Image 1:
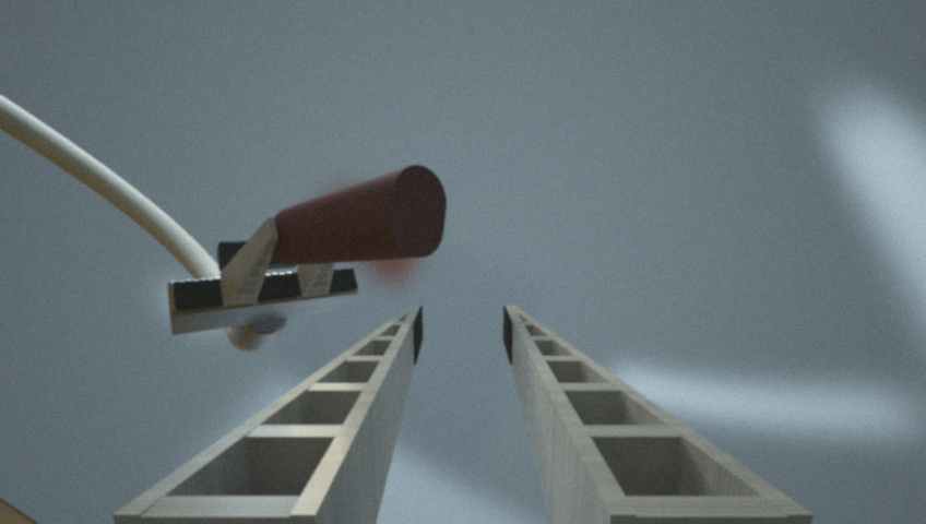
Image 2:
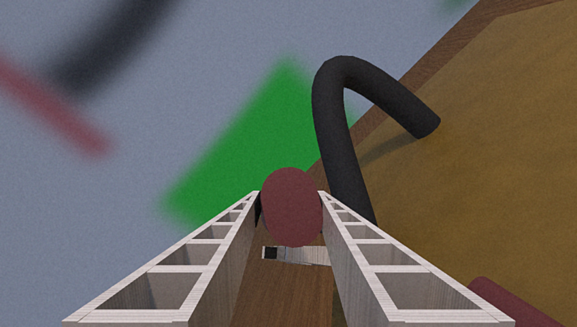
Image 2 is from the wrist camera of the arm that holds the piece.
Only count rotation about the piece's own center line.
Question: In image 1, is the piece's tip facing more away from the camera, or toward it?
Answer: Toward

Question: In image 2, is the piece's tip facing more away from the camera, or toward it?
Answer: Away

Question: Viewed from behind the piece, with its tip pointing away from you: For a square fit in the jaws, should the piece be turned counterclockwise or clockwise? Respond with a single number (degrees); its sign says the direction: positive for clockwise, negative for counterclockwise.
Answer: +13.4
